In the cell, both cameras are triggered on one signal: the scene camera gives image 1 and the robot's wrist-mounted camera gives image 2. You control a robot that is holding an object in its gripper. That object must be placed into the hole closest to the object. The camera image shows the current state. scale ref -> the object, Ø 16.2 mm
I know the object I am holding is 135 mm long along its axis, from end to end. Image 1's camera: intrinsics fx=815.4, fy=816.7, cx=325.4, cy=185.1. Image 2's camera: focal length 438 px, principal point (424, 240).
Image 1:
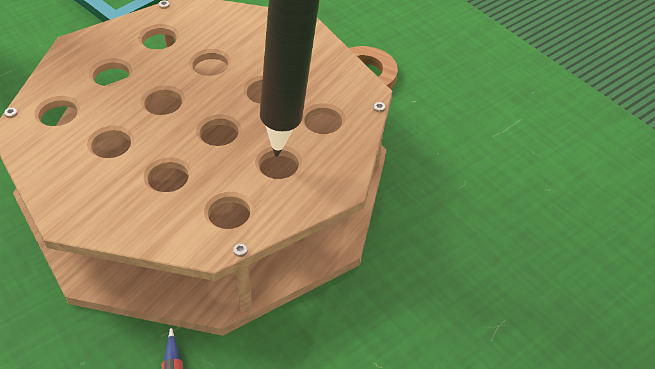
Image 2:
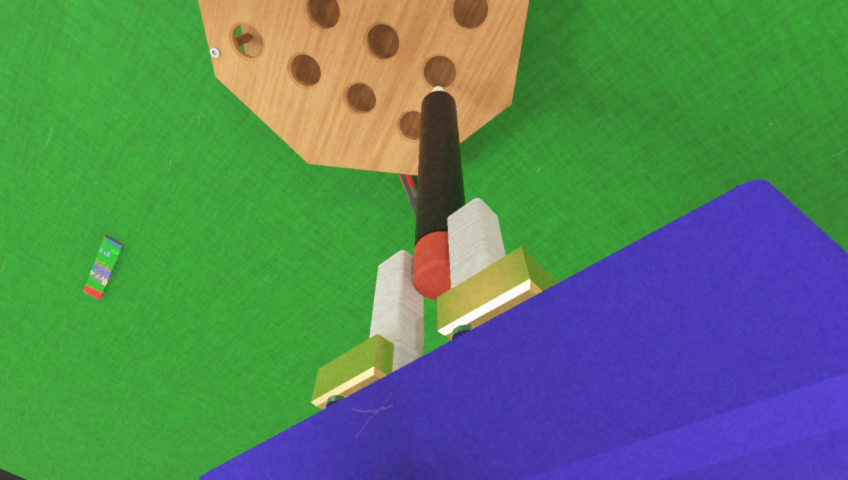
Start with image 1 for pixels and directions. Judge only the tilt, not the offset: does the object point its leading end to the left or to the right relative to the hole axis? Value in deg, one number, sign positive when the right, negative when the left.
-5
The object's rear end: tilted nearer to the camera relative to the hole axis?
Yes
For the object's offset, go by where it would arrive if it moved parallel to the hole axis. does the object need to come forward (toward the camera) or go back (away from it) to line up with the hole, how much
back, 3.8 mm
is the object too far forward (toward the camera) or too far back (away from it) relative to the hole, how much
too far forward, 3.8 mm
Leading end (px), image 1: (276, 155)
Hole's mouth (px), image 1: (278, 161)
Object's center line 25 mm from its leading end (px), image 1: (281, 115)
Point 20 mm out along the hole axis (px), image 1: (277, 126)
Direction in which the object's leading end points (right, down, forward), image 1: [-0.12, 0.58, 0.81]
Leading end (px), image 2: (438, 85)
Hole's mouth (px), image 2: (439, 73)
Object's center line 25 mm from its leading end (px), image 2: (438, 107)
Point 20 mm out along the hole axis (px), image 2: (435, 85)
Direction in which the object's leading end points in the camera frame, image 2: [0.01, -0.66, 0.75]
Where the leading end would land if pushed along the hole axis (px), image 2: (439, 81)
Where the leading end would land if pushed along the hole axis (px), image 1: (277, 168)
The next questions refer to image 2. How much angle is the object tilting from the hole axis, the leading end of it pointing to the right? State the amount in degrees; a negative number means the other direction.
-8
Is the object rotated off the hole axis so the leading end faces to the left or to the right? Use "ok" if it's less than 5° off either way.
Left
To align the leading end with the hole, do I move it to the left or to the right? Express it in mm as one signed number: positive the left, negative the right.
1.4
